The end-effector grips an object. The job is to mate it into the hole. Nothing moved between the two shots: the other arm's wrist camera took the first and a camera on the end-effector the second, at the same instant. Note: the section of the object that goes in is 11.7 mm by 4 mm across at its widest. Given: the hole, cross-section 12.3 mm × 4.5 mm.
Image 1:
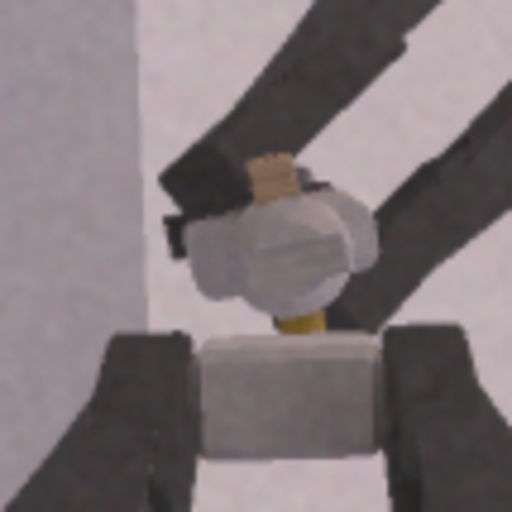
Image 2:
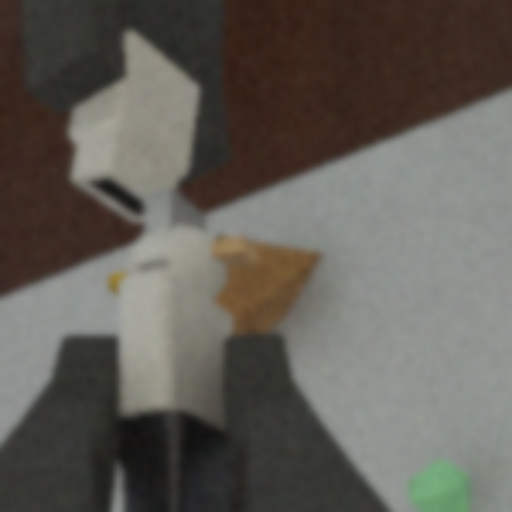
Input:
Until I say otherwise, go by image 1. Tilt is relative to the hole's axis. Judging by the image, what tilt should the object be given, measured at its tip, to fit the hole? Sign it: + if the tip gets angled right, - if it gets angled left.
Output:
-6°

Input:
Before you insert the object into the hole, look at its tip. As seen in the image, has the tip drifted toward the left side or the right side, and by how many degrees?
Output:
The right side, 6 degrees

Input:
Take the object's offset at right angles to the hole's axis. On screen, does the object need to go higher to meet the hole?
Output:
No

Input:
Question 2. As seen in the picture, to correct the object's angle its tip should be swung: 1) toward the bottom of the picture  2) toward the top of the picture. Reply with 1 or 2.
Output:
2

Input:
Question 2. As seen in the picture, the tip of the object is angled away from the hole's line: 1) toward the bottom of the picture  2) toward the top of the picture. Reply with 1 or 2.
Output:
1

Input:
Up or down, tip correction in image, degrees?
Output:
Up 5°
